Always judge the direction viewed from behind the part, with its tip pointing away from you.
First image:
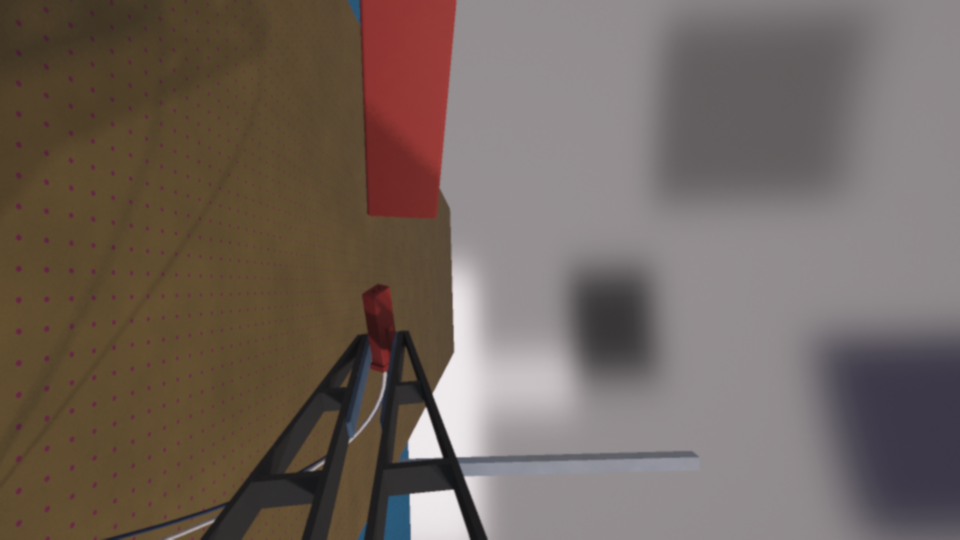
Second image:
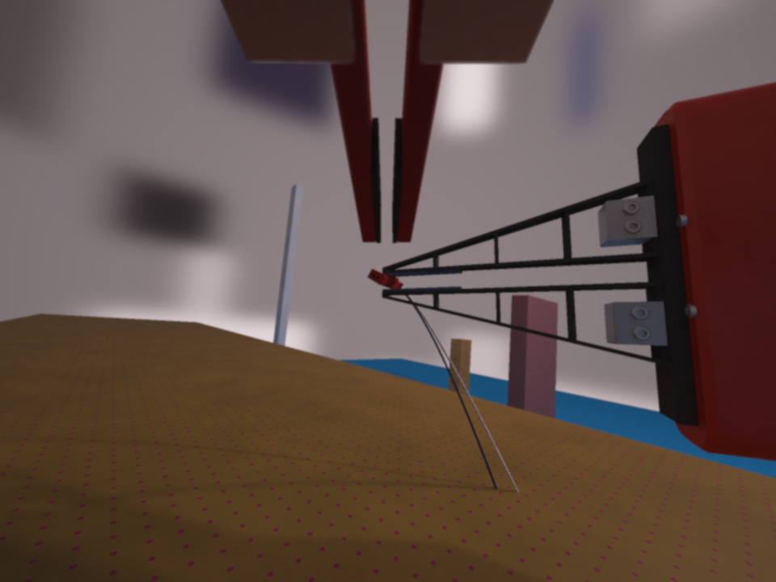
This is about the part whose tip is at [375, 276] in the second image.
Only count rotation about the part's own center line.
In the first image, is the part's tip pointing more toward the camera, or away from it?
toward

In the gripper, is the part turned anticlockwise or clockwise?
anticlockwise

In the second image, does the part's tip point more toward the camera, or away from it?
toward
